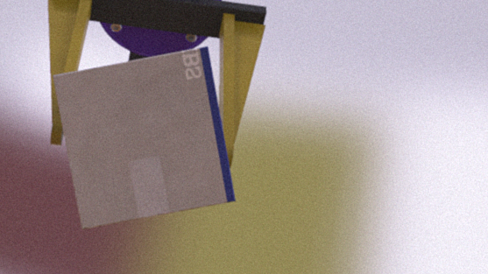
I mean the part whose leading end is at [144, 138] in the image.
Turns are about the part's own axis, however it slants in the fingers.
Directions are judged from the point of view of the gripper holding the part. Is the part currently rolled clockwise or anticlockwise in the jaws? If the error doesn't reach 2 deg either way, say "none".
Clockwise
